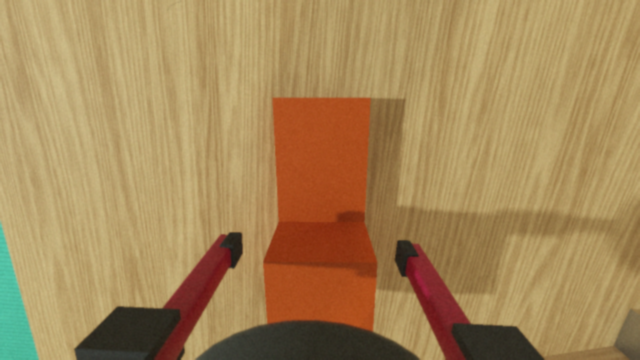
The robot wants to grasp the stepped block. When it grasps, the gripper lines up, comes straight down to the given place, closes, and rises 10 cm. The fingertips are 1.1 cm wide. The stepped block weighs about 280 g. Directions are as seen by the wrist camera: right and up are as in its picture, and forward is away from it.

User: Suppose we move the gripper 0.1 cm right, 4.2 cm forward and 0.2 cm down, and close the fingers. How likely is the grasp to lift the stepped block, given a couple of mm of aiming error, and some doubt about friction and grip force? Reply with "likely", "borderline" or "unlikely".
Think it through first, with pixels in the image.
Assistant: Open fingertips: (261, 231) and (380, 237)
Their height above the table: 1.6 cm
Way in: clear.
The fingers overlap it by 4.9 cm from their tips.
Width at the pads: 5.9 cm
Once gripped, the pads press on it head-on.
Weight: about 280 g
Center of mass: (321, 245), 0.3 cm horizontally from the middle of where it's gripped
The pads can hold that.
Answer: likely

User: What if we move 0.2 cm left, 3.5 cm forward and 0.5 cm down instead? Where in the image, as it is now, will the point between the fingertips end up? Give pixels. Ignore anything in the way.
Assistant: (316, 241)

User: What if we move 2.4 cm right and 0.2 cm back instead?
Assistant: (362, 247)

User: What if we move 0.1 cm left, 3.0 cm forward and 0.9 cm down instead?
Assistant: (317, 249)

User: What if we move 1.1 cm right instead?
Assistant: (338, 246)

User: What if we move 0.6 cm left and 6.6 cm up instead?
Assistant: (308, 127)

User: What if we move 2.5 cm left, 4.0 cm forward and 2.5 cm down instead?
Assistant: (283, 268)

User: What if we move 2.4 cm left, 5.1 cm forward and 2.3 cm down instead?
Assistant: (287, 261)
